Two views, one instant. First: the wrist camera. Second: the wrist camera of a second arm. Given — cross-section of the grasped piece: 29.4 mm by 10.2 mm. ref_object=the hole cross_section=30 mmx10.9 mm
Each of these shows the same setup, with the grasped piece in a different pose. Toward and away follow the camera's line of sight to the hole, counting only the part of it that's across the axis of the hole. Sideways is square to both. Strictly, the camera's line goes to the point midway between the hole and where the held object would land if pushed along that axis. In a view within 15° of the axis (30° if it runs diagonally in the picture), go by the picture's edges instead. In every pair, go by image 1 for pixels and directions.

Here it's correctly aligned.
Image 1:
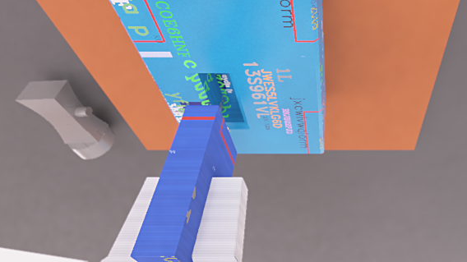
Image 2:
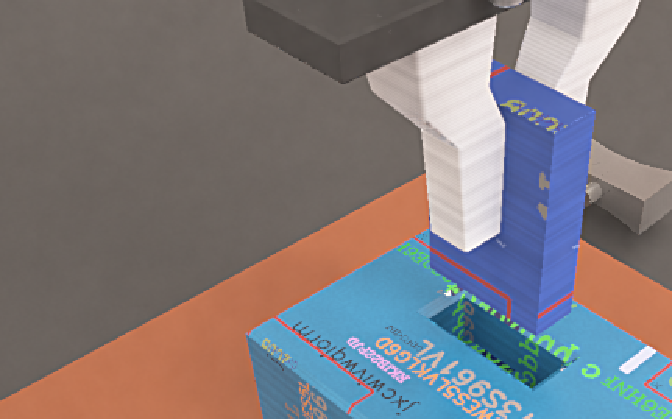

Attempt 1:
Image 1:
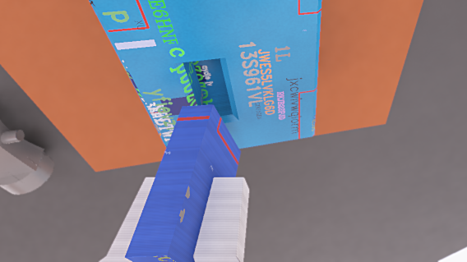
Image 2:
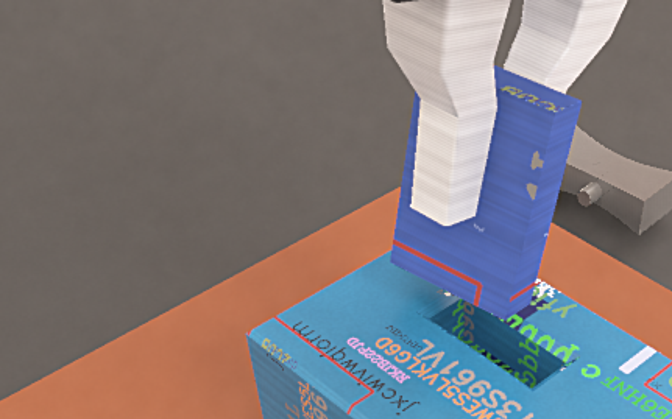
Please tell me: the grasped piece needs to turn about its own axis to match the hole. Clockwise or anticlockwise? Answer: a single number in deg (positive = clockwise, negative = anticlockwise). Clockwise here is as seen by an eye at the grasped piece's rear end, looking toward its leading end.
10
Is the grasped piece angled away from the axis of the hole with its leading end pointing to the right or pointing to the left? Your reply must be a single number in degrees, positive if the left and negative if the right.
-13
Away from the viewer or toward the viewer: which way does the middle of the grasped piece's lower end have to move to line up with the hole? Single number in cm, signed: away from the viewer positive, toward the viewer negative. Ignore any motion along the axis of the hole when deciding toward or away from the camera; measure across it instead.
-1.18
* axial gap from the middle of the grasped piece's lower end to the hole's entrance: 0.61 cm
